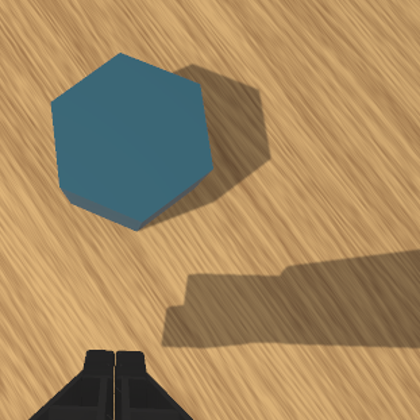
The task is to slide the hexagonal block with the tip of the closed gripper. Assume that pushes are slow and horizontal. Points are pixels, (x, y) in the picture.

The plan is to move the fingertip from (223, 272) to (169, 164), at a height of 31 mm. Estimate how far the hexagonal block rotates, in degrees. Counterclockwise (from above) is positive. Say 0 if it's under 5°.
9
